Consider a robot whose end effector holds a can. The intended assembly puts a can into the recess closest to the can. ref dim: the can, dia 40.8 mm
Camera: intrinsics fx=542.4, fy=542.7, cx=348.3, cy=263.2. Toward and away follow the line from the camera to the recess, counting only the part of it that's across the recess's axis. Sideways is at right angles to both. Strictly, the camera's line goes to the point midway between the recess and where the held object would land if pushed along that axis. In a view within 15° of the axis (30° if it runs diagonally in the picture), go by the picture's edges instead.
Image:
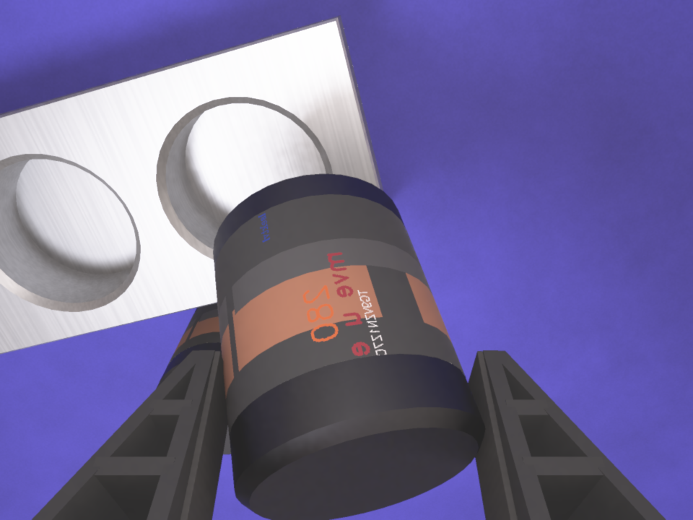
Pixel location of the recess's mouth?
(245, 188)

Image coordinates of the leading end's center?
(308, 240)

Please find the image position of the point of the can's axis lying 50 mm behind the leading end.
(363, 467)

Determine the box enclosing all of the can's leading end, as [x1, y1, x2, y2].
[222, 175, 390, 292]

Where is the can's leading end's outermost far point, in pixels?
(276, 291)

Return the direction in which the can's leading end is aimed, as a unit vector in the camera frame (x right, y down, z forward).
[-0.22, -0.75, 0.62]

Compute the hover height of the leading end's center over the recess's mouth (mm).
33.5 mm

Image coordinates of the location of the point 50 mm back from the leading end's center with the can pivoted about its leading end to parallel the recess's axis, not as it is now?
(283, 384)

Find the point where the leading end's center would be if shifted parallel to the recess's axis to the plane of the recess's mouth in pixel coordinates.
(316, 193)

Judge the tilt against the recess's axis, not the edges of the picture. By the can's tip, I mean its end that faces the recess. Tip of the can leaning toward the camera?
Yes

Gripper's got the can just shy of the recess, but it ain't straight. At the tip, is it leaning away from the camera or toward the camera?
Toward

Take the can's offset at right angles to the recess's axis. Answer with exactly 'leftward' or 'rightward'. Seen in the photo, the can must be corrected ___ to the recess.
leftward

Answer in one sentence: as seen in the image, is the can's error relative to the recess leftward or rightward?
Its error is rightward.

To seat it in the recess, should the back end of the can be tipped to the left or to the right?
left

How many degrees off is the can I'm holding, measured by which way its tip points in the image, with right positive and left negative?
-21.3°
